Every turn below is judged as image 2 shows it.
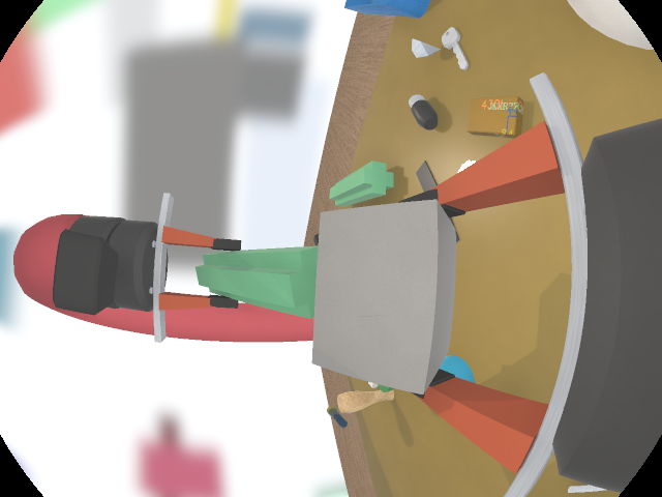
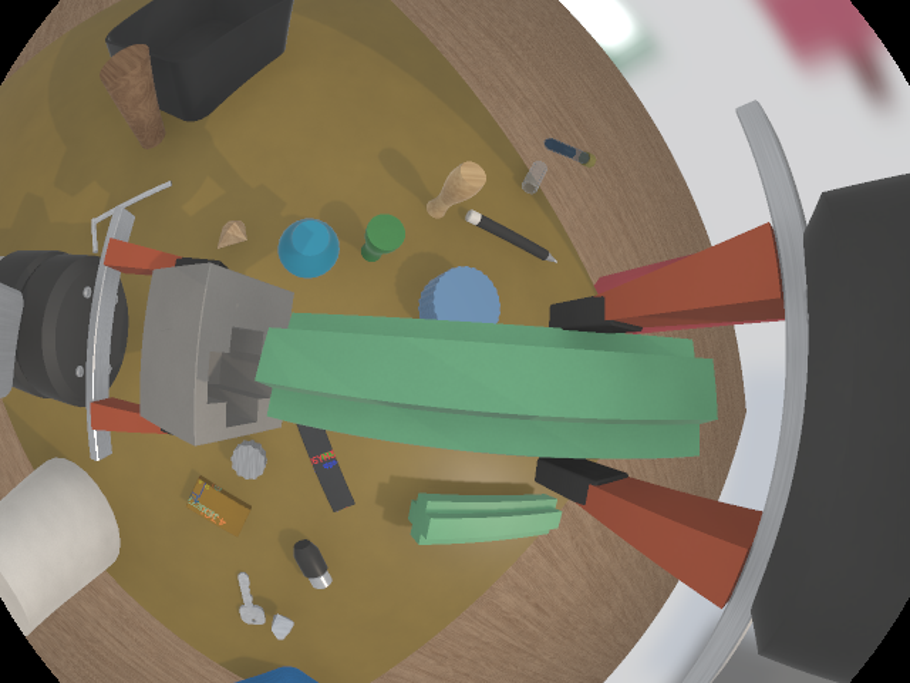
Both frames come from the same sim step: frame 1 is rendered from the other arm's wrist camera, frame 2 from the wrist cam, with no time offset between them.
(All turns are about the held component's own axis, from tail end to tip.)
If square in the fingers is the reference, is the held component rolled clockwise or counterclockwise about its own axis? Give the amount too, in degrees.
Clockwise, 16°
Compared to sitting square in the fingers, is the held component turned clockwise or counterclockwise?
Clockwise
